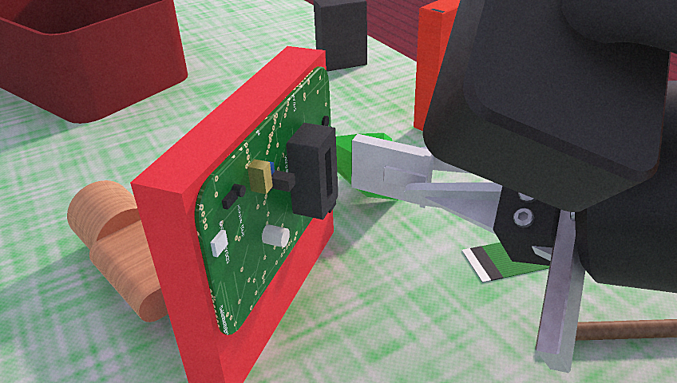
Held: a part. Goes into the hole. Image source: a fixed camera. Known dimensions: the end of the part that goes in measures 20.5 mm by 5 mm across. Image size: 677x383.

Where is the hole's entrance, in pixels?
(328, 174)
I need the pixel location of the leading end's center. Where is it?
(353, 160)
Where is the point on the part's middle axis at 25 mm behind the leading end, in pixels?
(419, 176)
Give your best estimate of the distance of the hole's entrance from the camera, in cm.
22.3 cm
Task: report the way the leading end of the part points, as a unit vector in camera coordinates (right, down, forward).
[-0.91, -0.24, 0.34]
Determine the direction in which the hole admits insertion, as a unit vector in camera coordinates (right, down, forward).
[-0.93, -0.18, 0.31]
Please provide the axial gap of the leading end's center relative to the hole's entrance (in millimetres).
10.3 mm
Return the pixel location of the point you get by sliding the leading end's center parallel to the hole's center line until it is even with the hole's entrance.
(327, 156)
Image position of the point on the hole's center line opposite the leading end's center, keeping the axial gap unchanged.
(354, 179)
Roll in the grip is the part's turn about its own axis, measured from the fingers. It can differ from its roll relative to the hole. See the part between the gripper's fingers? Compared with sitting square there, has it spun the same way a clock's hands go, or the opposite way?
It has spun the same way as a clock's hands, by 29°.
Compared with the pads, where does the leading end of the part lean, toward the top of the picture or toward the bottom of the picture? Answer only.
up
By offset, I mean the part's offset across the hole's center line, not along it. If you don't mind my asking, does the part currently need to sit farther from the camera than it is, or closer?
farther
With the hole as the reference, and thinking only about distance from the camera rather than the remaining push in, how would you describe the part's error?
Closer to the camera than the target
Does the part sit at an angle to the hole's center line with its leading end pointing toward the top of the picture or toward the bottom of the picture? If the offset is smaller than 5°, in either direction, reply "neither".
neither
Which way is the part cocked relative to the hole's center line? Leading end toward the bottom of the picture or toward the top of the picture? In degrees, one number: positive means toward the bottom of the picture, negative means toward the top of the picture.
-3
